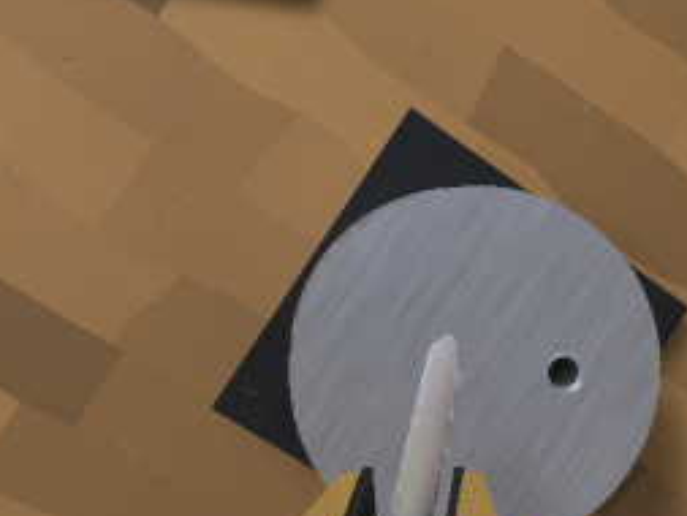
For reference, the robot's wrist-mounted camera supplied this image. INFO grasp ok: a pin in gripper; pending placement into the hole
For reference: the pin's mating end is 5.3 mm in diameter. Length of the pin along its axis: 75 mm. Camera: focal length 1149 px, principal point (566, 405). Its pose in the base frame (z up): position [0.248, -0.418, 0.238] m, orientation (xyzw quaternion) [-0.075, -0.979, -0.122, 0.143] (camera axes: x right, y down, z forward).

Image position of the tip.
(449, 336)

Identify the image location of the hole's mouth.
(564, 373)

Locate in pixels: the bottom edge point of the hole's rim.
(564, 388)

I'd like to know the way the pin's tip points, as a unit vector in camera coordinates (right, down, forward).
[-0.01, -0.43, 0.90]

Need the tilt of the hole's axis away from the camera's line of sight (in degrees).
15°

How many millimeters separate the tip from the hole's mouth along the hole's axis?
30.8 mm

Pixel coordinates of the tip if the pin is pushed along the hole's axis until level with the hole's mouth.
(428, 317)

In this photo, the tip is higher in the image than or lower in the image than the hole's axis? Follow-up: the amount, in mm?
Higher, 11.1 mm

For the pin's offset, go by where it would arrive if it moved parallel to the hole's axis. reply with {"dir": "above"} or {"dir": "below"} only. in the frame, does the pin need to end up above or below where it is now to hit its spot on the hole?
{"dir": "below"}

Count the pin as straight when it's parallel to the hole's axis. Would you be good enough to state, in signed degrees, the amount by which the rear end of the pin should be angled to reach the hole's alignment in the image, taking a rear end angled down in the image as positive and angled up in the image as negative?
-16°

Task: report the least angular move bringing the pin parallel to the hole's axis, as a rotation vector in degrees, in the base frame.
[14, -14, -2]

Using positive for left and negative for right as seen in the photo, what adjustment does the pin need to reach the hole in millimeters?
-25.7 mm

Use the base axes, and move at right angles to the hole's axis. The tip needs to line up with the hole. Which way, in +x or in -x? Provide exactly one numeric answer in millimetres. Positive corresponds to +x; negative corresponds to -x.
-23.9

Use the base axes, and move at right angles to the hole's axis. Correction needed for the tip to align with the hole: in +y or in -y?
+y

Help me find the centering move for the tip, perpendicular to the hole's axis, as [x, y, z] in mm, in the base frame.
[-23.9, 14.3, 2.6]

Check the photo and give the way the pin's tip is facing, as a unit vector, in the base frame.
[-0.30, -0.18, -0.94]

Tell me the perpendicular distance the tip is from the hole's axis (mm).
28.0 mm
